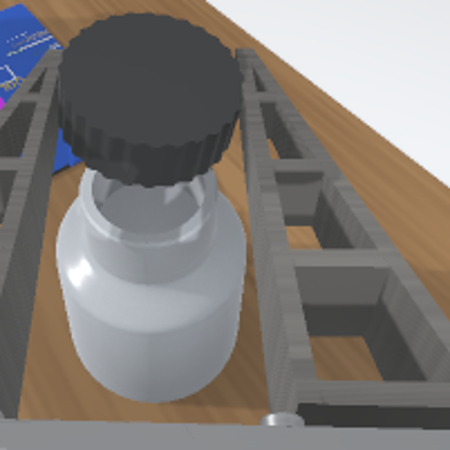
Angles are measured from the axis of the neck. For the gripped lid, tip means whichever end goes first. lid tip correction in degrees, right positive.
8

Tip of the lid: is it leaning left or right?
Left.

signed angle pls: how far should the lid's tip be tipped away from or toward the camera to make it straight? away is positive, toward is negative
-4°

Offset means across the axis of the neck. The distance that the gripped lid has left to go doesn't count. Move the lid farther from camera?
No

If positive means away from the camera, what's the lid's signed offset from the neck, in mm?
+7 mm
